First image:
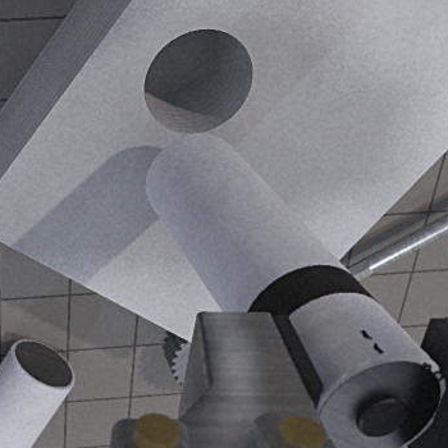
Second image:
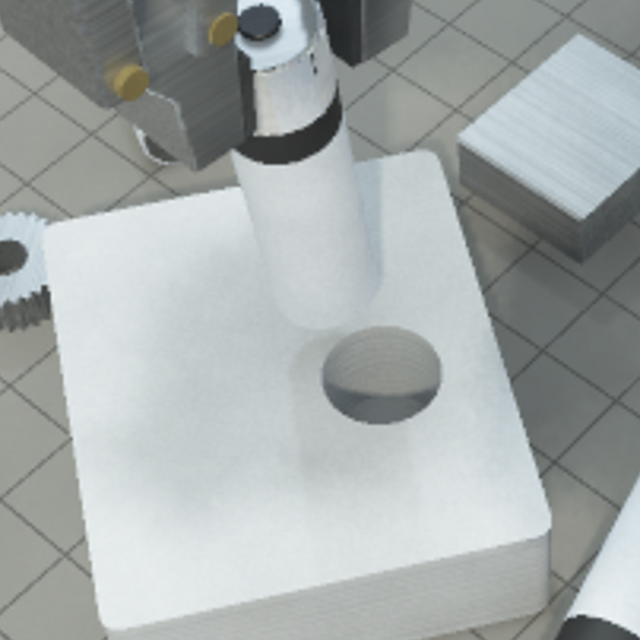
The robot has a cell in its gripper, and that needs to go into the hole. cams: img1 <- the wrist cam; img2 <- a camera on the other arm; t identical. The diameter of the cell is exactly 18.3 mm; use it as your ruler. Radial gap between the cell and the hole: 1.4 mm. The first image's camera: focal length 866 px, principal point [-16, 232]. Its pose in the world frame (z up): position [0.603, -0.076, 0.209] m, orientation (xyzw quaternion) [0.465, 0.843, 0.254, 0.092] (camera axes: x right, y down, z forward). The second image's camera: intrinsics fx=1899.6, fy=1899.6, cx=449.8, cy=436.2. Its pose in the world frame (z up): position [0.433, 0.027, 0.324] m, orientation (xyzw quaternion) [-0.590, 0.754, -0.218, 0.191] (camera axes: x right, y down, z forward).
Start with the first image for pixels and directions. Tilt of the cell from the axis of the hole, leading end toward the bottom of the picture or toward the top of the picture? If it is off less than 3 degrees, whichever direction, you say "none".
none
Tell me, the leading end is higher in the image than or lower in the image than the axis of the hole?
lower
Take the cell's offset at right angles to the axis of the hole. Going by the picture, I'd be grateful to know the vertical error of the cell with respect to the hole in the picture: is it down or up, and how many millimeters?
Down, 14.9 mm
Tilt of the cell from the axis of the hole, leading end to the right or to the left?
left
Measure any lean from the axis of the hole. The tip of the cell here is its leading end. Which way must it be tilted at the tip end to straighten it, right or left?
right
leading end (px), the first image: [191, 176]
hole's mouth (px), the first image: [198, 83]
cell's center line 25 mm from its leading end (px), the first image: [246, 246]
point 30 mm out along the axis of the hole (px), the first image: [252, 151]
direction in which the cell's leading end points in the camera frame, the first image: [-0.16, -0.51, 0.84]
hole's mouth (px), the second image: [381, 374]
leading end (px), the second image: [325, 286]
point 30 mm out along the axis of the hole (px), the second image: [370, 265]
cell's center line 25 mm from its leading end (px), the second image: [303, 197]
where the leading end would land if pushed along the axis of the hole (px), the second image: [330, 320]
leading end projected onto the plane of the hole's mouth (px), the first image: [177, 154]
